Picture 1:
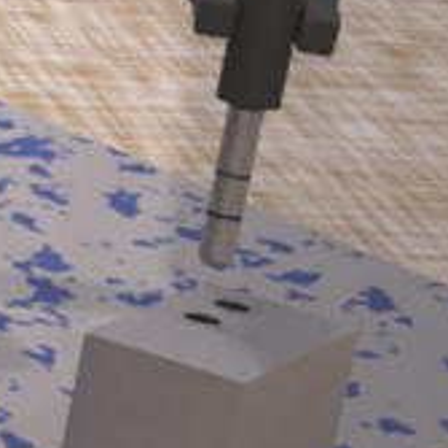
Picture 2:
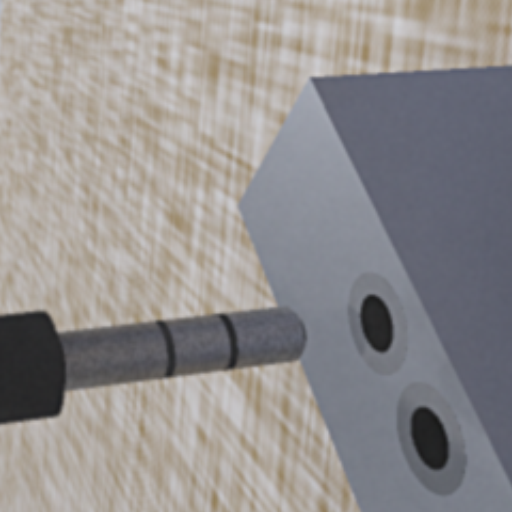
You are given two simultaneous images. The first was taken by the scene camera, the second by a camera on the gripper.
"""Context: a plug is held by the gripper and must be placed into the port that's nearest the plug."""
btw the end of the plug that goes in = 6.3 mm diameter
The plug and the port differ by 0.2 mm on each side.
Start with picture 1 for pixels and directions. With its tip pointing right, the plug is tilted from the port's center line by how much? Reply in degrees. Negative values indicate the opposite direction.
0

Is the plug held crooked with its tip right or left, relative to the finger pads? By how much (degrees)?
0°
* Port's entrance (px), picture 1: (202,319)
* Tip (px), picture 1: (214,263)
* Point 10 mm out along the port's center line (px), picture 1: (213,266)
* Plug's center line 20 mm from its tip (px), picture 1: (236,156)
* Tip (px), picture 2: (296,332)
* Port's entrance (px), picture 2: (376,323)
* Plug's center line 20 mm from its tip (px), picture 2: (134,352)
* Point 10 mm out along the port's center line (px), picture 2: (300,332)
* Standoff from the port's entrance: 10.5 mm
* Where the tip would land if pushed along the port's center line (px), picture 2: (376,322)
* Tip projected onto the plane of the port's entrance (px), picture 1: (202,319)
